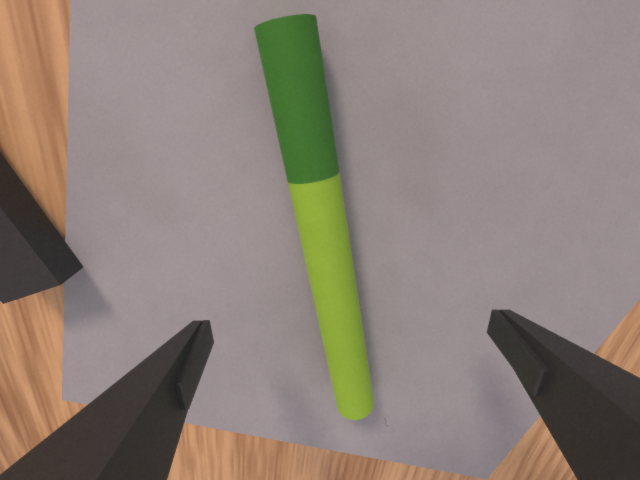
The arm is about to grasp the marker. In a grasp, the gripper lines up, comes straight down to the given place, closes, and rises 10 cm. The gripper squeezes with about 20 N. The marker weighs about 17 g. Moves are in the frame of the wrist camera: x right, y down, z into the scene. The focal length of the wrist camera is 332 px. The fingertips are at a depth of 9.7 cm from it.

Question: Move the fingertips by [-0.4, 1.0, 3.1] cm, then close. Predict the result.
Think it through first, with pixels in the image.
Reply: Open fingertips: [228, 334] and [437, 326]
Their height above the table: 0.6 cm
Way in: clear.
The fingers overlap it by 1.0 cm from their tips.
Width at the pads: 1.6 cm
Once gripped, the pads press on it about 5° from head-on.
Weight: about 17 g
Center of mass: [328, 260], 3.2 cm horizontally from the middle of where it's gripped
The pads can hold that.
Answer: It's held firmly, and lifts cleanly.
